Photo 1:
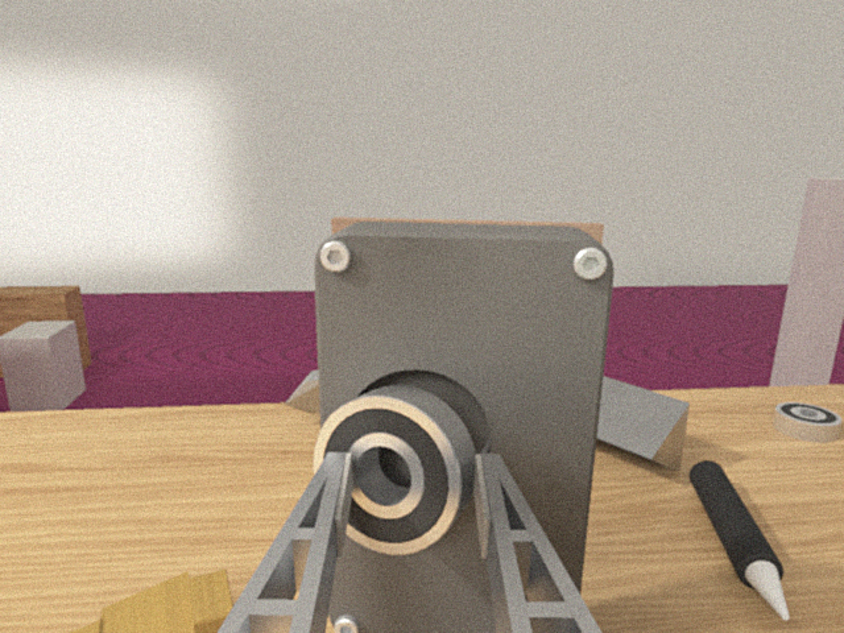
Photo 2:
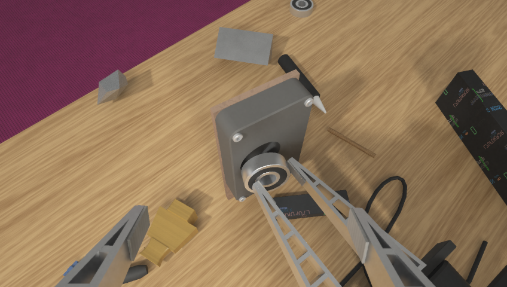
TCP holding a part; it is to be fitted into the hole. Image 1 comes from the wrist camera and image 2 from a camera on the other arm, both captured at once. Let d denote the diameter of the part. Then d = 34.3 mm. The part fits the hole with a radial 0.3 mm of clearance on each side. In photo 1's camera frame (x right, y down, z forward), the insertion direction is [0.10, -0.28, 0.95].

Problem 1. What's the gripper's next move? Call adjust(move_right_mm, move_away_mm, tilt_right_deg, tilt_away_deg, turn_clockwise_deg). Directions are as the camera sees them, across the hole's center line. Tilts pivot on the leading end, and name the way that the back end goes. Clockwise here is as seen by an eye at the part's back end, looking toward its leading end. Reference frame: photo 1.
adjust(1.7, -2.0, 18, 5, 0)
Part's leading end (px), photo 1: x=404, y=460
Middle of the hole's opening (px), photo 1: x=417, y=438
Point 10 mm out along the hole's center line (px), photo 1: x=412, y=459
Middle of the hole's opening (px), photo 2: x=260, y=157
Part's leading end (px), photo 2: x=263, y=167
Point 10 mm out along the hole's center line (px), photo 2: x=267, y=167
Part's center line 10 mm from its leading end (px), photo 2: x=267, y=178
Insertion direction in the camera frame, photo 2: [-0.51, -0.73, 0.46]
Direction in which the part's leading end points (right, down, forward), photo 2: [-0.25, -0.73, 0.63]
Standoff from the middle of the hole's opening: 8 mm
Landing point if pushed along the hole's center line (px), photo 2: x=258, y=159
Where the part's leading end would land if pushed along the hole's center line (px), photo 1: x=408, y=444
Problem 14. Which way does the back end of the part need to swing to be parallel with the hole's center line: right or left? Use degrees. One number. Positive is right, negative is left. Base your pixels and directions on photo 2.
13
